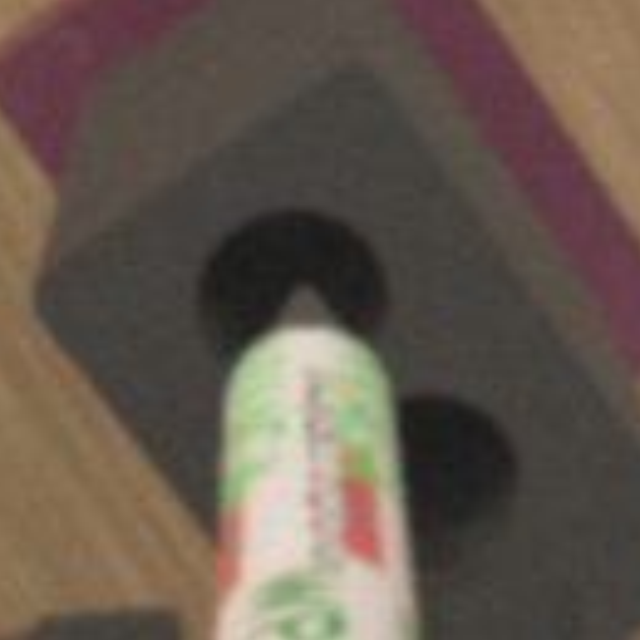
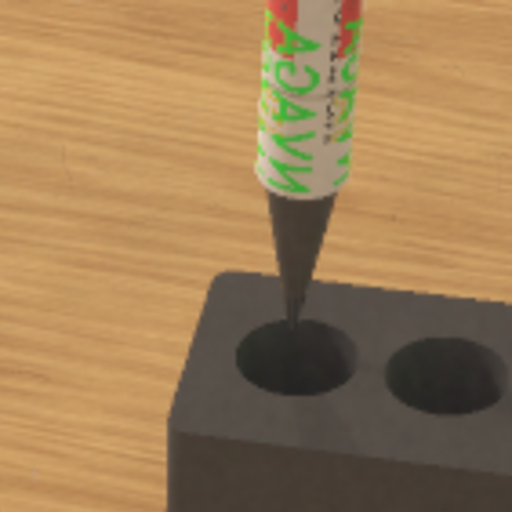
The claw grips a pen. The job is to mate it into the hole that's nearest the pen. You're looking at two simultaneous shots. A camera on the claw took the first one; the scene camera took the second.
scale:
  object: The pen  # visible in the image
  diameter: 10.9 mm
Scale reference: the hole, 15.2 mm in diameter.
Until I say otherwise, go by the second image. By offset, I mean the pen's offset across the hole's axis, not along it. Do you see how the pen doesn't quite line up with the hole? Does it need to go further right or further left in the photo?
It needs to go further right.

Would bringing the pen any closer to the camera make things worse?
No

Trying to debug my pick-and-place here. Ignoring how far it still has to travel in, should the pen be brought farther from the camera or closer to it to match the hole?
Closer

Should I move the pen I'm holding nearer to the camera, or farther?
I should move it nearer.

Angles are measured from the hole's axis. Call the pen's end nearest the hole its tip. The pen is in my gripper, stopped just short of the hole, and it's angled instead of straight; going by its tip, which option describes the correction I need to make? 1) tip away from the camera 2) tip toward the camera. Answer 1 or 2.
2
